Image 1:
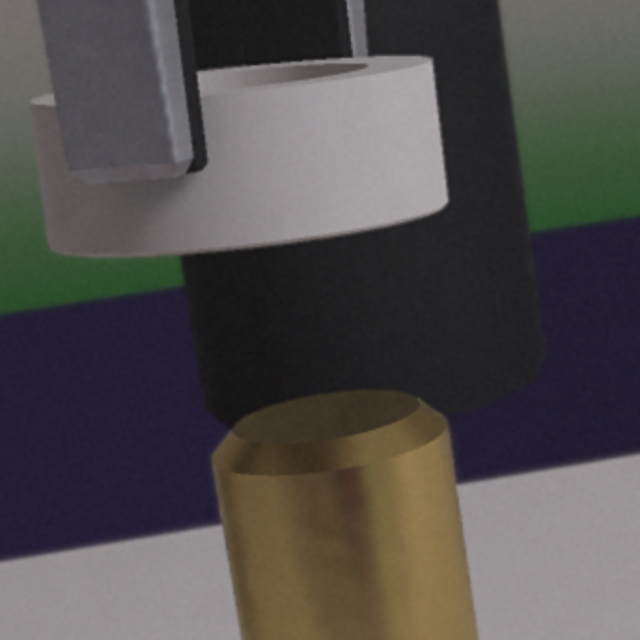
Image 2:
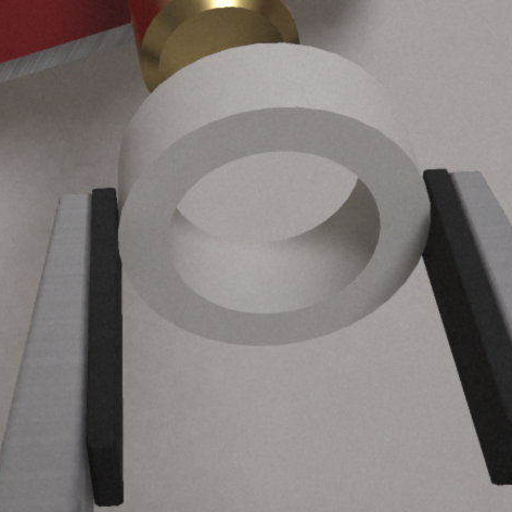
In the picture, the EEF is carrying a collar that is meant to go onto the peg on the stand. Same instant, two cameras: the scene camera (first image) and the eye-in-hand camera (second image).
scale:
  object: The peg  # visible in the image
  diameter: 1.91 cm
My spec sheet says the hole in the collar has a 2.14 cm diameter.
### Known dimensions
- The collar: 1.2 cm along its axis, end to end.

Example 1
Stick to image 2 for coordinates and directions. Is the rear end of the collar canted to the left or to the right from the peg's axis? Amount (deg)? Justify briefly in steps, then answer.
Leading end at (262, 168)
10 mm back along its center line: (272, 227)
If it were straight, that would be at (280, 226)
The difference has a component of 8.2 px to the left
At about 9.9 px/mm, that's 8.2 / 9.9 = 0.8 mm
Its rear end leans asin(0.8 / 10) = 5° that way, so its leading end points to the right
Answer: 5° left
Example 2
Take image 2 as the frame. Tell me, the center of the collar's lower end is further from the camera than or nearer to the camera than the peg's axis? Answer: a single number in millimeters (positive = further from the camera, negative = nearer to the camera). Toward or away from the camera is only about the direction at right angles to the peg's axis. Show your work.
Image 2: leading end at (262, 168), peg at (222, 64)
Image 1: leading end at (250, 225), peg at (326, 416)
Let g be the gap along the axis, d the offset away from image 2's camera, and s the offset to the right in image 2
s ≈ 0.9 mm
In image 2 it looks 11.9 mm out along the axis: 0.54 g + 0.84 d - 0.01 s = 11.9
In image 1 it looks 15.8 mm out along the axis: 0.97 g + 0.03 d - 0.24 s = 15.8
Solving: g = 16.4 mm, d = 3.6 mm
Answer: 3.6
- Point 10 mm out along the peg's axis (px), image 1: (307, 296)
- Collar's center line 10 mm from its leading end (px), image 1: (235, 99)
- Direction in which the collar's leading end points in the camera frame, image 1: [0.09, 0.98, 0.16]
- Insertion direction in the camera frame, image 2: [-0.11, -0.66, 0.75]
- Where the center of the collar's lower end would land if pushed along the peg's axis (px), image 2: (237, 85)
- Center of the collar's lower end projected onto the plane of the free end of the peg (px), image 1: (282, 424)
